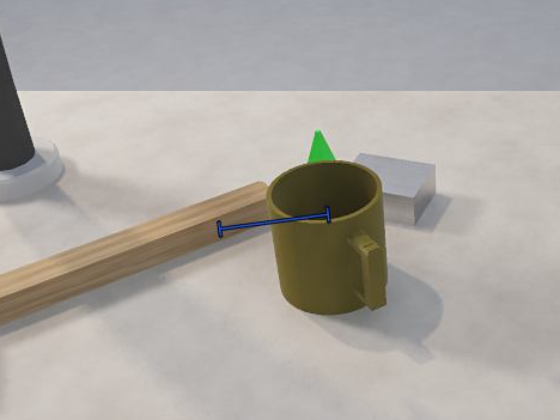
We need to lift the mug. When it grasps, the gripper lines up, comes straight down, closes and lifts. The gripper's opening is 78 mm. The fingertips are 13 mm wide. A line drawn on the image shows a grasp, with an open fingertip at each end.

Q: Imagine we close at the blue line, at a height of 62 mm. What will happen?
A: It's held firmly, and lifts cleanly.
